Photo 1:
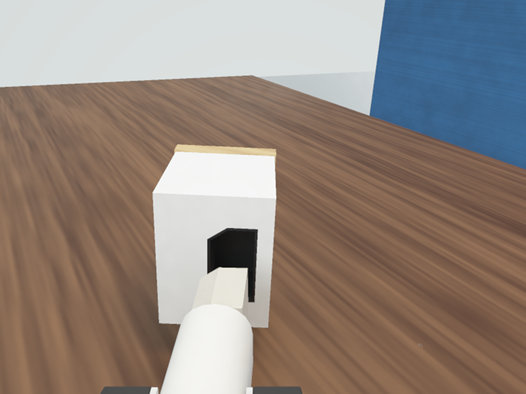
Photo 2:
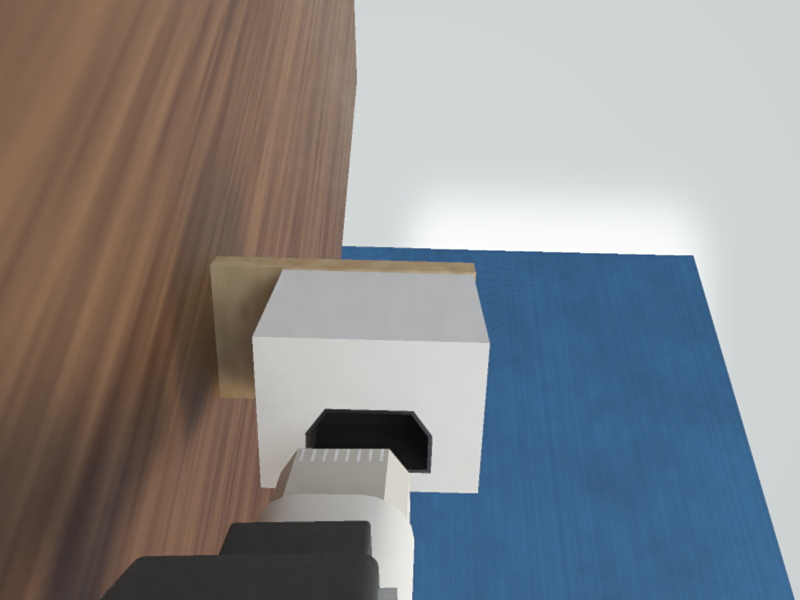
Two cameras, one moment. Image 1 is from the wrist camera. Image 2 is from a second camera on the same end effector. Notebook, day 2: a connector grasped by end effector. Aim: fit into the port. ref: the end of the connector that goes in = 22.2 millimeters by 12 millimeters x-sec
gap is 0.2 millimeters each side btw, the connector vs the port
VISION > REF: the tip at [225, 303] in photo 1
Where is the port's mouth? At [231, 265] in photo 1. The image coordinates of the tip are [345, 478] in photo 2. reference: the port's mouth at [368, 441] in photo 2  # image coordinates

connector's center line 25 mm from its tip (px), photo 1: [211, 376]
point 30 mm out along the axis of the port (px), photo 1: [222, 336]
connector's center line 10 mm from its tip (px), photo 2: [338, 514]
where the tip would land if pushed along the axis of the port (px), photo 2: [350, 437]
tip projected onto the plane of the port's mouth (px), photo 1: [228, 276]

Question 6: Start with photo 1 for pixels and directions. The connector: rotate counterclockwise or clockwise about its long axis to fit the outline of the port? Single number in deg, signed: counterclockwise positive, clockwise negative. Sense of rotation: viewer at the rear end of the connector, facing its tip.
-3

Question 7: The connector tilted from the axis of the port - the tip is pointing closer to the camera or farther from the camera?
closer

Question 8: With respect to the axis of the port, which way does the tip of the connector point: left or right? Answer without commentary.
right

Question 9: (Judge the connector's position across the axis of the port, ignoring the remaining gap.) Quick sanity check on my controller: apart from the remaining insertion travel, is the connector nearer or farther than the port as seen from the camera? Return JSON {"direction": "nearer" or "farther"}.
{"direction": "farther"}

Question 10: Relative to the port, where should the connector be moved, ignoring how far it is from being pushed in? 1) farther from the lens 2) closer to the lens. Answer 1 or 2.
2

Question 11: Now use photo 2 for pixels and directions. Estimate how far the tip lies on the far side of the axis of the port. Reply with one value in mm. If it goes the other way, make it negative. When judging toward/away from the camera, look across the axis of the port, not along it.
-0.5

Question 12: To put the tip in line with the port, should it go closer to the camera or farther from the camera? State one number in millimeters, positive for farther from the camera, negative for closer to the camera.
0.5
